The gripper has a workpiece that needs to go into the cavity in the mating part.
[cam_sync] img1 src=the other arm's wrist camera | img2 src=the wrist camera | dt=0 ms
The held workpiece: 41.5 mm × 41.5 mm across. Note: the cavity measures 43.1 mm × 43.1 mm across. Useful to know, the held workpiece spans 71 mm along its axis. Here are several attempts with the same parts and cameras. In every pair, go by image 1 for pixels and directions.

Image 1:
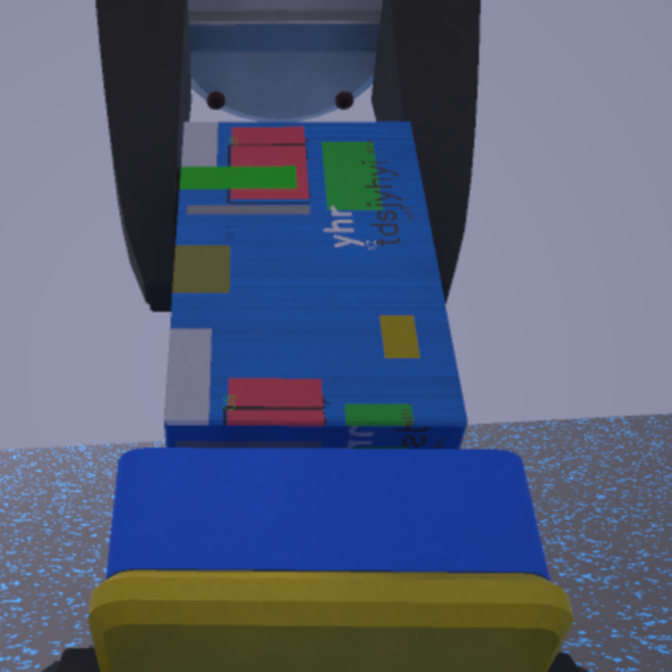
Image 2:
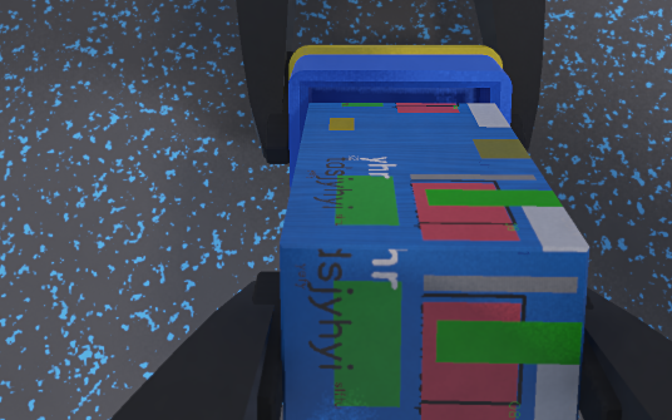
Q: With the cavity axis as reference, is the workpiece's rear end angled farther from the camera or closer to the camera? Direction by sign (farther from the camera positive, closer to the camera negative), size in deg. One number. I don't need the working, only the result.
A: 0

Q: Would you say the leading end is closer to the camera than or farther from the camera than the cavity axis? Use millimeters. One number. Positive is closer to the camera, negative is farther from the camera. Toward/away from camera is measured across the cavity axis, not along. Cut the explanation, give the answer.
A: 0

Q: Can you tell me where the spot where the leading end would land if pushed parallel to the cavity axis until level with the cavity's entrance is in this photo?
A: (309, 555)

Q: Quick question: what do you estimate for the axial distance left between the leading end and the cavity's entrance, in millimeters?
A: 8 mm

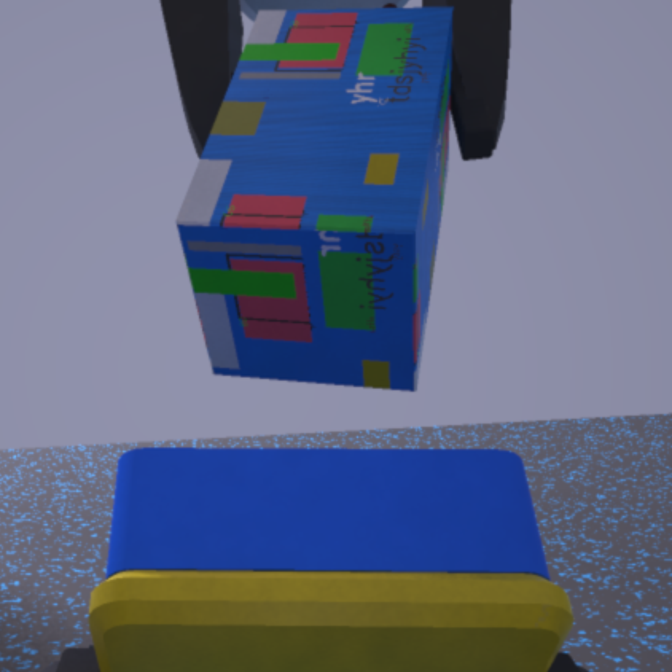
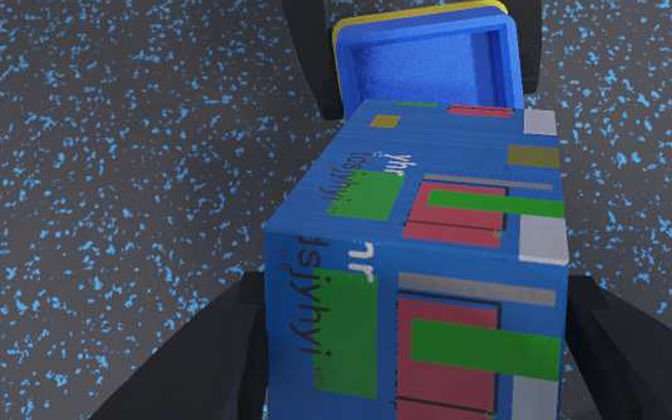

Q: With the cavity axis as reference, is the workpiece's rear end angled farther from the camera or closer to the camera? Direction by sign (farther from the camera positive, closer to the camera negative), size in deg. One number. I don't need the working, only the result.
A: -1

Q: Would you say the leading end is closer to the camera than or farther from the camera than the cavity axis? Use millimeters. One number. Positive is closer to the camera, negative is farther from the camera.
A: -3

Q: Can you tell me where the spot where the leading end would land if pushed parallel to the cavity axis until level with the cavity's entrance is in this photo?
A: (316, 565)

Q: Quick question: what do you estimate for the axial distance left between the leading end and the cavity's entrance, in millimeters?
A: 53 mm

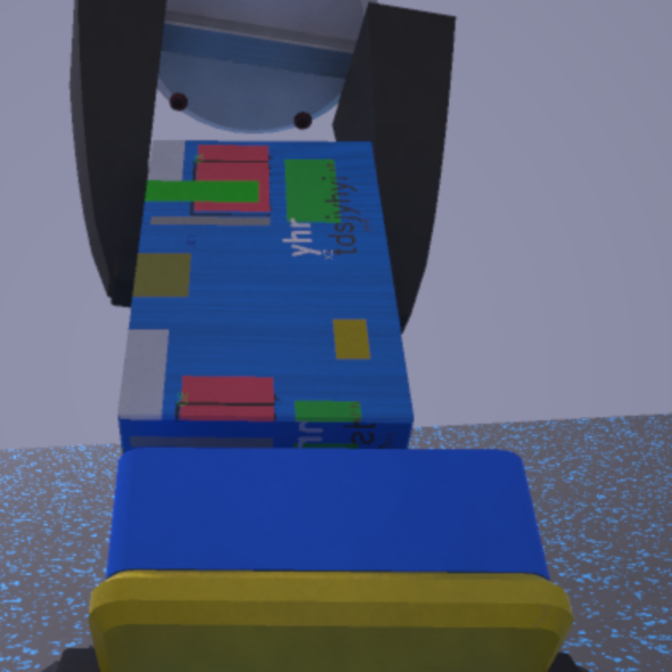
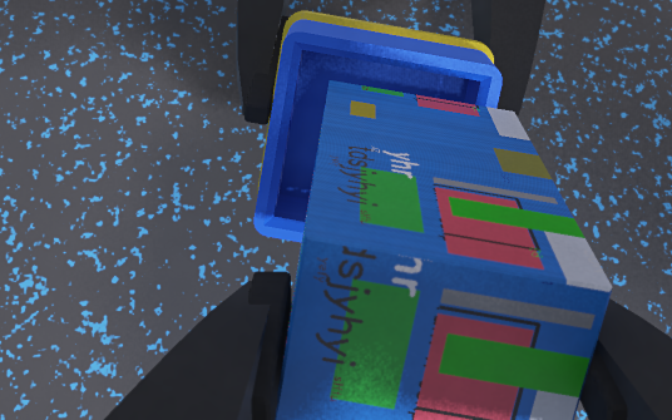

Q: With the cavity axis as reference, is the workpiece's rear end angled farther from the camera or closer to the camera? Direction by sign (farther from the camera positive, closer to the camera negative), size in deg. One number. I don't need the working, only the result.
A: 3

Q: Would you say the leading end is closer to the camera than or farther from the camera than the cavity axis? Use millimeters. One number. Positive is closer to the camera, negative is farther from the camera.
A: -1

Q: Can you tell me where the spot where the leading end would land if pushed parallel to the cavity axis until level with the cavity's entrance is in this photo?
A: (262, 561)

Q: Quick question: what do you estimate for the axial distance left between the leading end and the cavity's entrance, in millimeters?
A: 9 mm

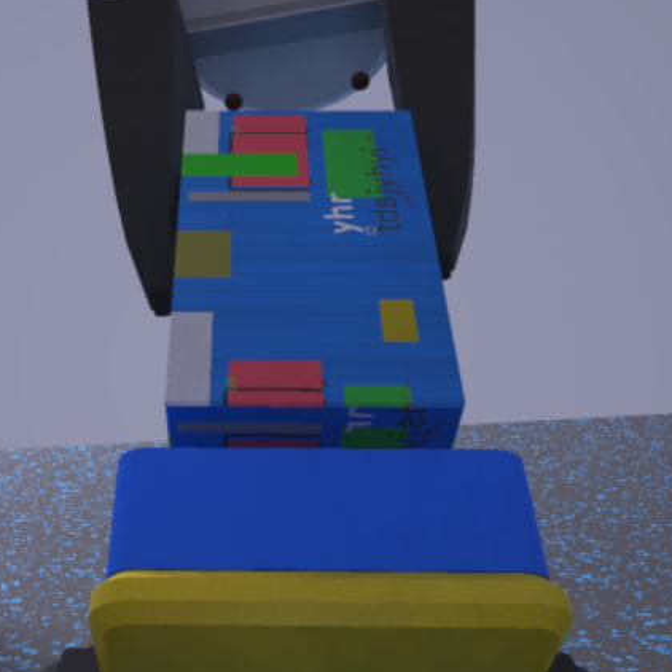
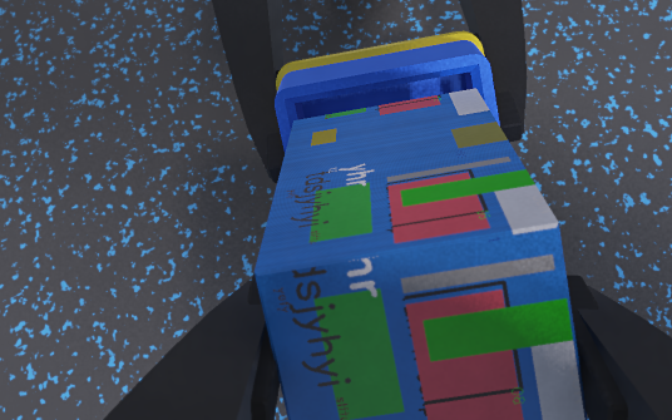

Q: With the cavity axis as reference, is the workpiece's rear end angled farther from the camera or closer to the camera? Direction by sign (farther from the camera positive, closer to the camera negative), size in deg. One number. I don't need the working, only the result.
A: 0

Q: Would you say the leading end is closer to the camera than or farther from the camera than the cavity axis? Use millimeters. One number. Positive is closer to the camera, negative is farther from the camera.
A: 0

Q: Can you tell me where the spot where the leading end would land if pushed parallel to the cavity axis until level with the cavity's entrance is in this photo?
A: (310, 553)

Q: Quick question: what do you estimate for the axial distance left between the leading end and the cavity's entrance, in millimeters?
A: 11 mm

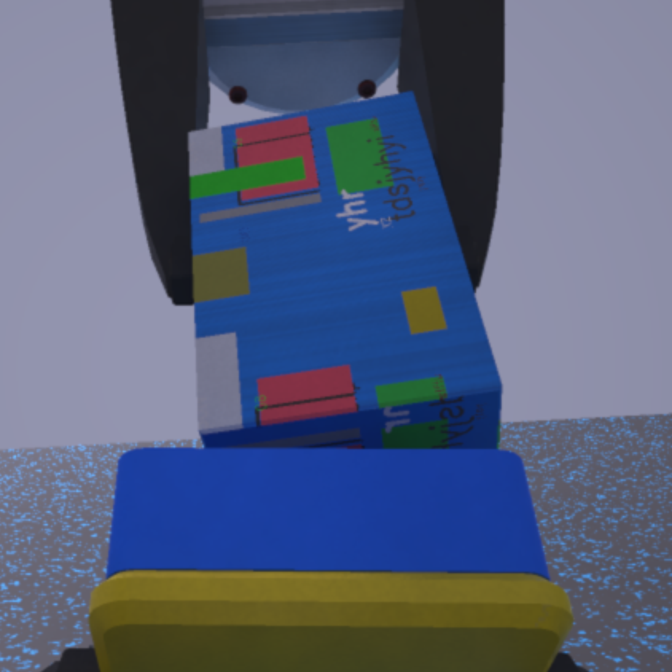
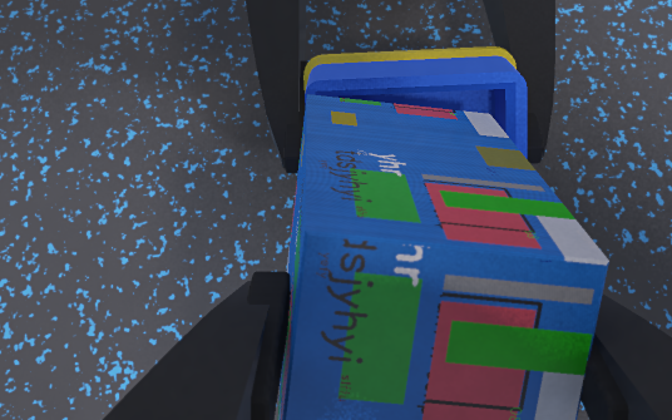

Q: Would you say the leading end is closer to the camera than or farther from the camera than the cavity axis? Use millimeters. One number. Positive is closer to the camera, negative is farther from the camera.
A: 1

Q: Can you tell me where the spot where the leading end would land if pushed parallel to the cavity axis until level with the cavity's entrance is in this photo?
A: (365, 548)

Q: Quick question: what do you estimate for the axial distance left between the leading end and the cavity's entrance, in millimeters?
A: 9 mm

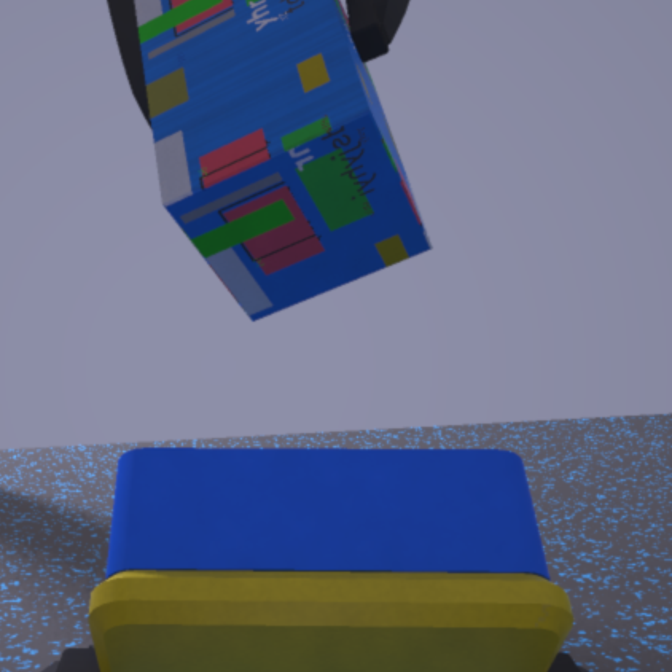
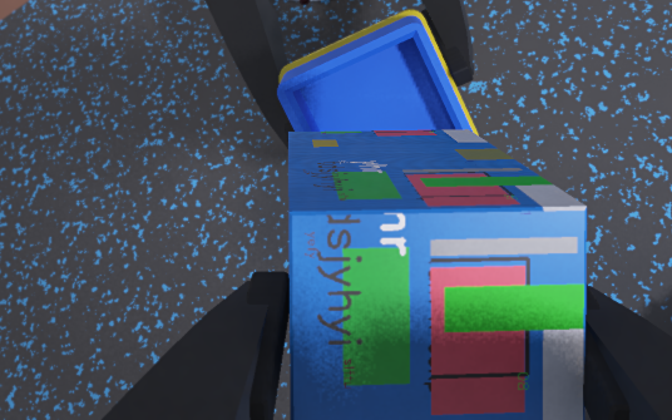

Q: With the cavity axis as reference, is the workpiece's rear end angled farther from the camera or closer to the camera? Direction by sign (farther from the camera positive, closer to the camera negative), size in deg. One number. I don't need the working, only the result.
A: -5

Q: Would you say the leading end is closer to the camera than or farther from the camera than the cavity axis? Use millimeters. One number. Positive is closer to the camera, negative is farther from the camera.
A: -1

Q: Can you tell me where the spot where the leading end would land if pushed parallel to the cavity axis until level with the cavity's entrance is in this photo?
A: (325, 556)

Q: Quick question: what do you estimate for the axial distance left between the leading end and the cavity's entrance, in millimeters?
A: 73 mm
